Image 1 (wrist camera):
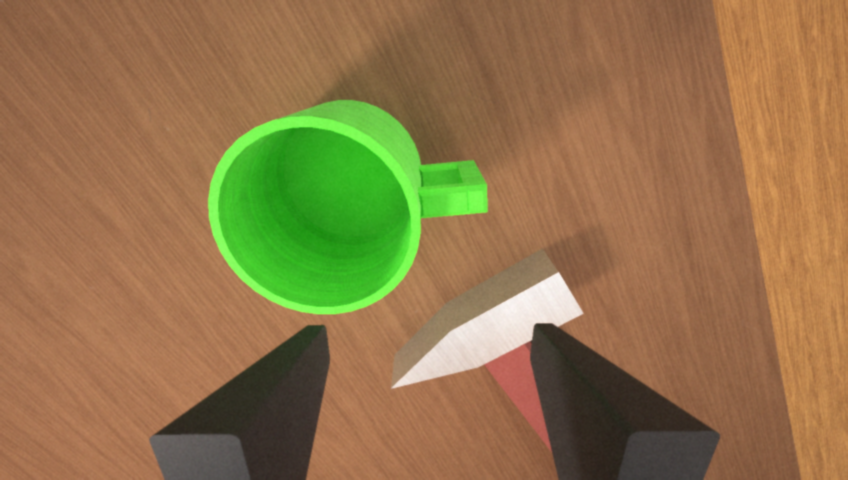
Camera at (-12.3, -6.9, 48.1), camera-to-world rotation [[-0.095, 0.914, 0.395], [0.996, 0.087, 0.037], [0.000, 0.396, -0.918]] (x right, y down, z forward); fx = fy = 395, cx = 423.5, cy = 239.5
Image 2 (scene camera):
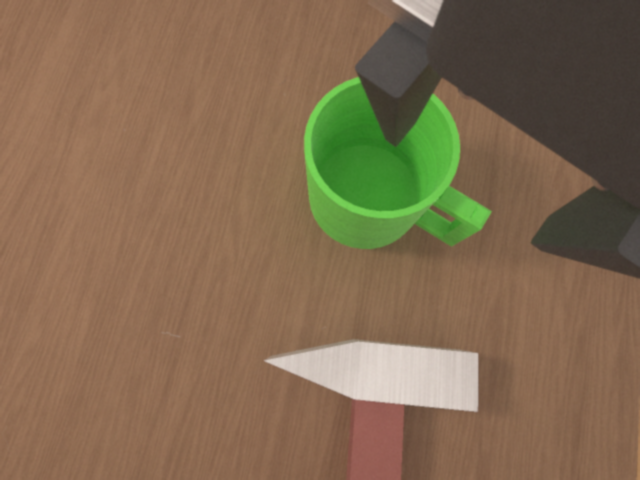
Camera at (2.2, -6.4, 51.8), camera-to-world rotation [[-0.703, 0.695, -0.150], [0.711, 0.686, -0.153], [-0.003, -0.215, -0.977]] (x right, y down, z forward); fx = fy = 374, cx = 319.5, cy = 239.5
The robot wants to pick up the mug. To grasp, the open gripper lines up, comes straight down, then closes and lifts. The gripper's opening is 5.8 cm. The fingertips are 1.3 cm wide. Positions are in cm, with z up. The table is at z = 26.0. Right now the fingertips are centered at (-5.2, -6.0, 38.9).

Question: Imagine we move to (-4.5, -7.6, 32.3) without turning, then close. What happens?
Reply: It's held firmly, and lifts cleanly.
